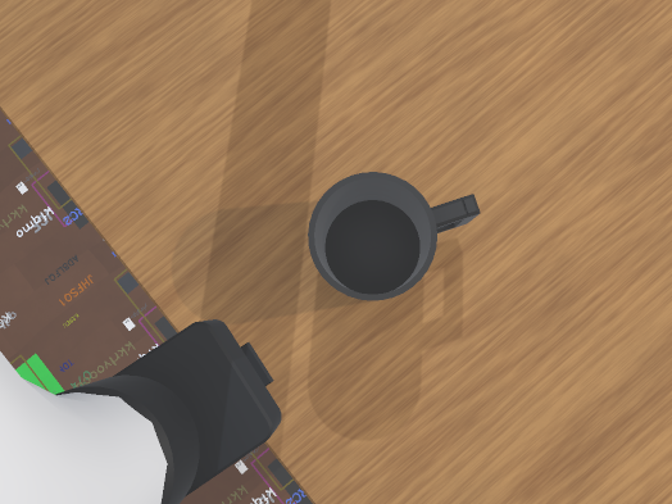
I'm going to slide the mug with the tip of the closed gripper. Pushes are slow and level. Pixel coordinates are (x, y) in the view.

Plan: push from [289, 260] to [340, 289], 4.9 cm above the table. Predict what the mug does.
It slides, and turns counterclockwise by about 30° (seen from above).
